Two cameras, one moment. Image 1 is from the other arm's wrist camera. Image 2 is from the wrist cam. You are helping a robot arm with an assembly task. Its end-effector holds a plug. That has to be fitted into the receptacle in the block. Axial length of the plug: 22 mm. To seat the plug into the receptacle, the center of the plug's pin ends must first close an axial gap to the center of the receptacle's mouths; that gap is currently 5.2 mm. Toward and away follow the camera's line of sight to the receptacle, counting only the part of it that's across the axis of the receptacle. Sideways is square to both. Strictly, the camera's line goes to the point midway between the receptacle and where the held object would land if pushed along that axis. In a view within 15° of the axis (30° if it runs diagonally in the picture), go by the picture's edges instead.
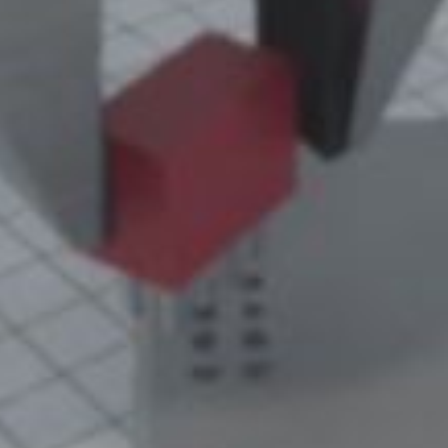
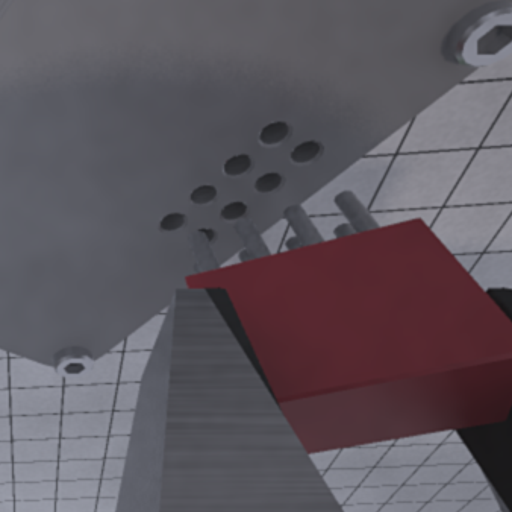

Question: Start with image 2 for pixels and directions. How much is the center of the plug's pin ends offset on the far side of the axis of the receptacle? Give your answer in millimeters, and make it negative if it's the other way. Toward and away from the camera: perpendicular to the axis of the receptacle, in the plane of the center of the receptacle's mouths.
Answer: +3

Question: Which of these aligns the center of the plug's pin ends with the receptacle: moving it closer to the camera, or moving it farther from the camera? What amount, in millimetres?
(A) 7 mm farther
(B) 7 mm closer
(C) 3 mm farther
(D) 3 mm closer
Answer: D

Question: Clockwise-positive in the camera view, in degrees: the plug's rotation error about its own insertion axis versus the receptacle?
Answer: 37.0°

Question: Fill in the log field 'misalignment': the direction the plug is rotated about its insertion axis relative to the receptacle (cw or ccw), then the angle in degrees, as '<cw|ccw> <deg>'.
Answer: cw 37.0

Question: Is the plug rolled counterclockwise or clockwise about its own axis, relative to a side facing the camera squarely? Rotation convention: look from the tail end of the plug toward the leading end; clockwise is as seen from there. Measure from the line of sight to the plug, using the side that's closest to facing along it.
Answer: clockwise

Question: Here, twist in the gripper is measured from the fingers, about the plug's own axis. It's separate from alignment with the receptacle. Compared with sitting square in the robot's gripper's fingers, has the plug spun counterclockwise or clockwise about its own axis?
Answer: counterclockwise
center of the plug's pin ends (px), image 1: (198, 282)
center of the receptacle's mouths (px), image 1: (229, 323)
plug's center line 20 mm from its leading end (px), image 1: (187, 108)
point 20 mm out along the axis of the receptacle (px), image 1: (221, 157)
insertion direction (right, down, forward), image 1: [0.01, 0.70, 0.72]
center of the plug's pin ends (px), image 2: (269, 233)
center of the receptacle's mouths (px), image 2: (236, 190)
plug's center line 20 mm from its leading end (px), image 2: (362, 394)
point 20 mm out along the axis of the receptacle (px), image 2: (316, 332)
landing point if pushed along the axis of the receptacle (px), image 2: (251, 202)
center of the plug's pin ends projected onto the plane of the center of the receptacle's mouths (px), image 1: (200, 322)
